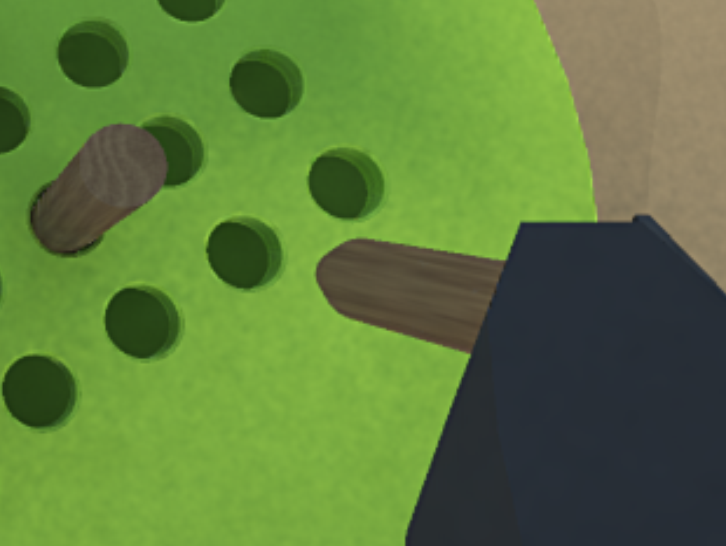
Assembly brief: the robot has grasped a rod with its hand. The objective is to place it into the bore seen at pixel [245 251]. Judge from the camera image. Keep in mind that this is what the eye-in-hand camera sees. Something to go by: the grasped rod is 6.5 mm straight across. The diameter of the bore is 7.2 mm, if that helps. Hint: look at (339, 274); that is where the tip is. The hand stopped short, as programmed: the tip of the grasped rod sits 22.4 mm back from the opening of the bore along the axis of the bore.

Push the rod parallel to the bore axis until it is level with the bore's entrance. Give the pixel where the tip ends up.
(266, 292)
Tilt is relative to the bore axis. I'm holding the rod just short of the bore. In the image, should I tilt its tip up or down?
Down
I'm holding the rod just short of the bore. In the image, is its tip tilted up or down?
Up
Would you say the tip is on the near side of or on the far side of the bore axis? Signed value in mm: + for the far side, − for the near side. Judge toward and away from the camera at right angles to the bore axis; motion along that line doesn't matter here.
0.4
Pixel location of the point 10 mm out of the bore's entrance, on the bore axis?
(272, 241)
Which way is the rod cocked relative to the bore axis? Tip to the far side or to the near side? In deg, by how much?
Near side, 4°
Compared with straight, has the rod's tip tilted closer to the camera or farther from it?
Closer to the camera.
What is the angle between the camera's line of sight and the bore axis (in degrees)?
15°
